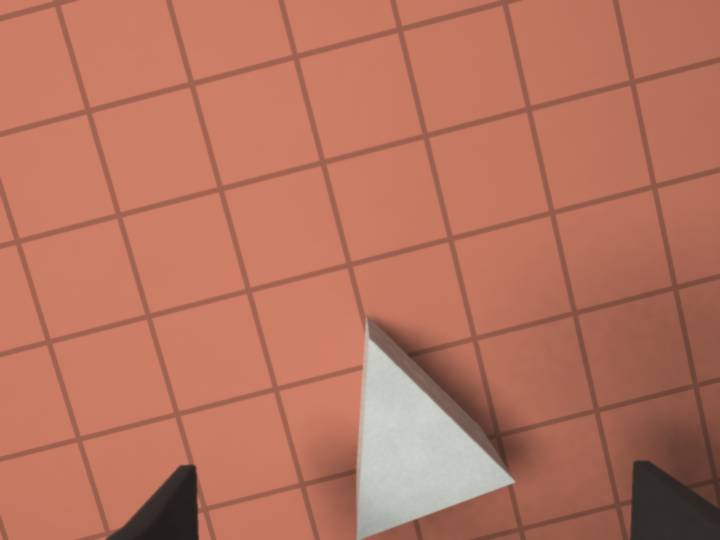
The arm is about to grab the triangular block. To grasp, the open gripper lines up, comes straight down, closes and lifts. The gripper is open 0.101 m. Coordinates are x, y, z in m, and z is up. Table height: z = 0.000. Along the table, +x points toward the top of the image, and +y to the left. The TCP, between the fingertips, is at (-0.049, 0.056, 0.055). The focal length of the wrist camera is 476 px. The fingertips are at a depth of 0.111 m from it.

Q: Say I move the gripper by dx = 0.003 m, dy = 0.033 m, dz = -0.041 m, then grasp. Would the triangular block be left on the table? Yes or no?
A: Yes

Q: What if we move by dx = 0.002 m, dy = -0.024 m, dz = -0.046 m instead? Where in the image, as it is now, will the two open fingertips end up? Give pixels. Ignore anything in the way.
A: (318, 420) and (623, 417)

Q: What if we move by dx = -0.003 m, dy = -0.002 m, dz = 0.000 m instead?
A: (206, 520) and (638, 516)

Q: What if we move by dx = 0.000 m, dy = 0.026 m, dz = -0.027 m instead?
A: (138, 453) and (487, 450)

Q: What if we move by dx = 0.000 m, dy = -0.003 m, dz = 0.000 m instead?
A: (208, 508) and (642, 504)

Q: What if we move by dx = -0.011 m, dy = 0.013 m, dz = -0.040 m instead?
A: (201, 470) and (518, 467)
